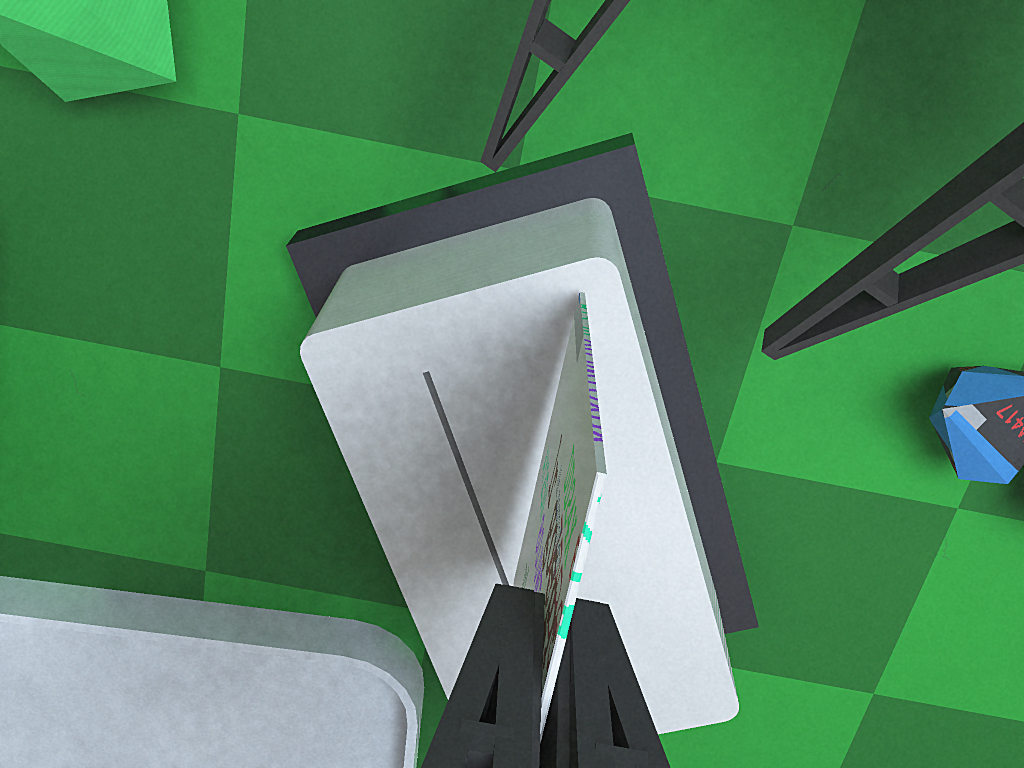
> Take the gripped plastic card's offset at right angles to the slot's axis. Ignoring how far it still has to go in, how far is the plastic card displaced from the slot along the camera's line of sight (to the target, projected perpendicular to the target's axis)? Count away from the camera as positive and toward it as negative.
-17.2 mm
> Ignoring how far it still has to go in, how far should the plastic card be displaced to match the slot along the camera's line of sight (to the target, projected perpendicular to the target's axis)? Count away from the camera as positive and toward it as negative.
+17.2 mm
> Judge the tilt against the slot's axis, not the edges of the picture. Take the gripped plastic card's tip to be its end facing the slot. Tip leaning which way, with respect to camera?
Away from the camera.
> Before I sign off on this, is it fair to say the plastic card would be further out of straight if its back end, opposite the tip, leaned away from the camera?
No
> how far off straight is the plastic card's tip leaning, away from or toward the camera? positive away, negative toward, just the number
+10°
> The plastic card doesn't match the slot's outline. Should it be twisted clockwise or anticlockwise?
anticlockwise
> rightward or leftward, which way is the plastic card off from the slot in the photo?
rightward
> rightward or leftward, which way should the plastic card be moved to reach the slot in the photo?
leftward
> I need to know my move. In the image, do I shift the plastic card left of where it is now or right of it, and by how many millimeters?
Left of it, 12.3 mm
